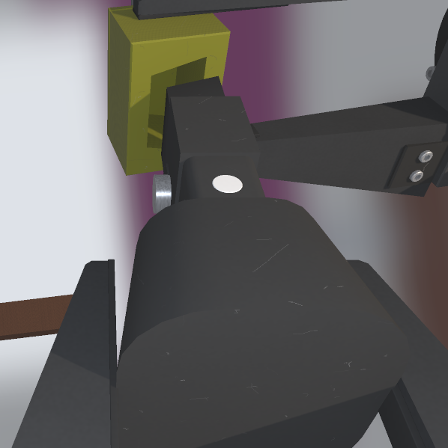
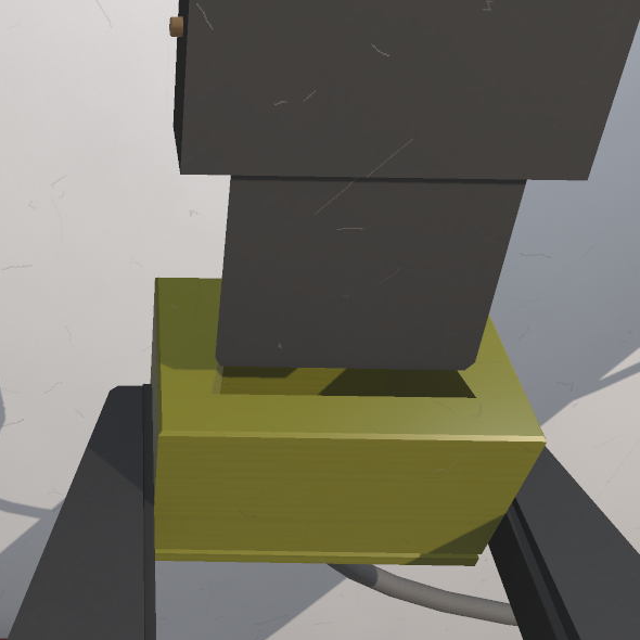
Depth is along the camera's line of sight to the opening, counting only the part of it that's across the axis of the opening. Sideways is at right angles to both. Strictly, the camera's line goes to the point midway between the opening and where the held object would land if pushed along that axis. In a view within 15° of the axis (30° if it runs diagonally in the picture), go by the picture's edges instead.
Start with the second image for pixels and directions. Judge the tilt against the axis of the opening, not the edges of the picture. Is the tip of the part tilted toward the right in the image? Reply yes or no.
yes
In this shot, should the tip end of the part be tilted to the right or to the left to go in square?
It should be tilted to the left.
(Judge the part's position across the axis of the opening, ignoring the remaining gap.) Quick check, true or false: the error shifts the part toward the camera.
True
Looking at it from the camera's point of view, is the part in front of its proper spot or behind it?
front
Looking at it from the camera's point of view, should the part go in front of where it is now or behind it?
behind
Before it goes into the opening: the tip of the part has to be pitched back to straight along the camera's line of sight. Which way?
Away from the lens
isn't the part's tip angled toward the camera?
yes
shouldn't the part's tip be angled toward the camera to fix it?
no
